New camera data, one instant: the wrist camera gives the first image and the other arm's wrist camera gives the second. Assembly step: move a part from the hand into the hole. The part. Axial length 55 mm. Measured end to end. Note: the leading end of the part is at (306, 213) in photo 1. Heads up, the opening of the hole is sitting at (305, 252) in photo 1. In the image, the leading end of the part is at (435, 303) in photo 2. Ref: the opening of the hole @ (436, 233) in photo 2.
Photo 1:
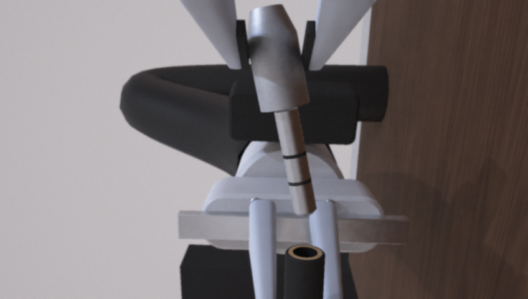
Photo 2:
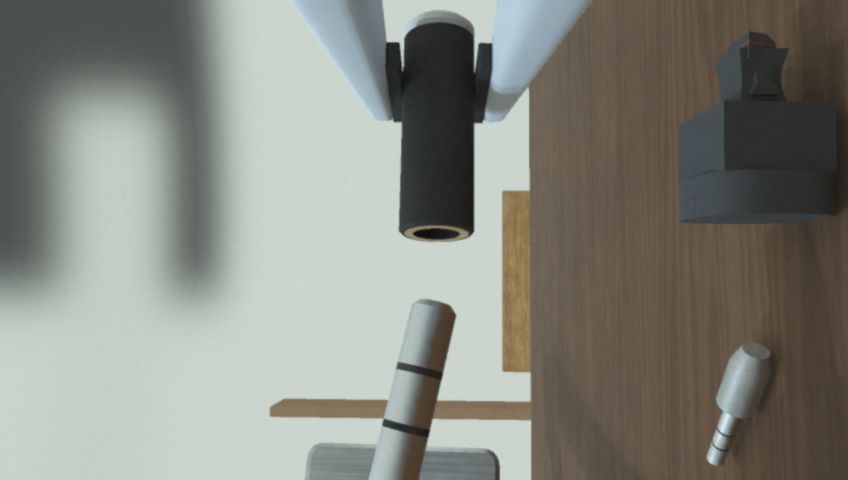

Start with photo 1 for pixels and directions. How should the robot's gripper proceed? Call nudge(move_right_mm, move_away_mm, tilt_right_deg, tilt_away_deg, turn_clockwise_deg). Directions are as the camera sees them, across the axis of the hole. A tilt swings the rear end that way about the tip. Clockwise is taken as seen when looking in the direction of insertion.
nudge(0.2, -2.4, 12, 1, 0)
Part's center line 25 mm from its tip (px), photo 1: (288, 125)
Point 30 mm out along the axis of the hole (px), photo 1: (309, 145)
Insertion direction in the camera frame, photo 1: [-0.02, 0.98, 0.20]
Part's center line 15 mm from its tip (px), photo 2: (409, 412)
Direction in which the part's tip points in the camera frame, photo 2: [0.23, -0.95, 0.23]
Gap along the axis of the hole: 10 mm
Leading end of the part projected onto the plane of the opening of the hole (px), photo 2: (436, 229)
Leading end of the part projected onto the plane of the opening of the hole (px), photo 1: (304, 248)
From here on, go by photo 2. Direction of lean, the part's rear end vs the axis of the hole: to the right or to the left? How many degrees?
12° left
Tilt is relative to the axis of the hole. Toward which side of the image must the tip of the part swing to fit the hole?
Left
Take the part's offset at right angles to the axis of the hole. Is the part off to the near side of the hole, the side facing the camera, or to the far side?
near
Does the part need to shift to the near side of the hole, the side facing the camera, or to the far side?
far
